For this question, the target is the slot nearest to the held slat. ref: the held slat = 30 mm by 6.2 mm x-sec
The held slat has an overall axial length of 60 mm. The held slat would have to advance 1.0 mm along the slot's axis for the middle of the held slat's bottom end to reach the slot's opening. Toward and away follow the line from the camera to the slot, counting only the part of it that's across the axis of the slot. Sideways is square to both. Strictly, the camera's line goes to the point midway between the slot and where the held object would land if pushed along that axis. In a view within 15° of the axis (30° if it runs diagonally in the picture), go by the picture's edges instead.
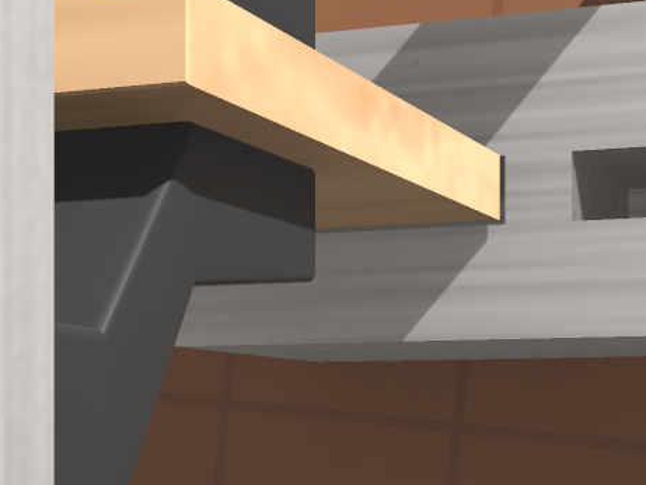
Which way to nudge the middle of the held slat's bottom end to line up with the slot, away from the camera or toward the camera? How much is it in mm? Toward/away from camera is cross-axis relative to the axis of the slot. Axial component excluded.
0.0 mm
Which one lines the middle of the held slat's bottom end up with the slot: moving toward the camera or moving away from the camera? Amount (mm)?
0.0 mm
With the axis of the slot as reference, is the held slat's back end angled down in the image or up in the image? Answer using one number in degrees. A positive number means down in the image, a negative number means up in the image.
0
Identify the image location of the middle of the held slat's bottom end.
[353, 196]
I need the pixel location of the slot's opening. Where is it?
[357, 198]
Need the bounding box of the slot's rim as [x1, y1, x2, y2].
[219, 155, 504, 238]
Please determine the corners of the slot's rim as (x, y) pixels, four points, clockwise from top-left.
[219, 174], [504, 155], [504, 224], [219, 238]
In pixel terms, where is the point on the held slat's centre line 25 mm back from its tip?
[236, 152]
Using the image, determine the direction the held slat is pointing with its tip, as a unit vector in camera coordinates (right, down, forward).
[0.34, 0.00, 0.94]
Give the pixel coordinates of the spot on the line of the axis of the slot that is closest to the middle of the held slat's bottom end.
[353, 196]
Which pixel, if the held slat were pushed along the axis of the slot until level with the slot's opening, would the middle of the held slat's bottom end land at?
[357, 197]
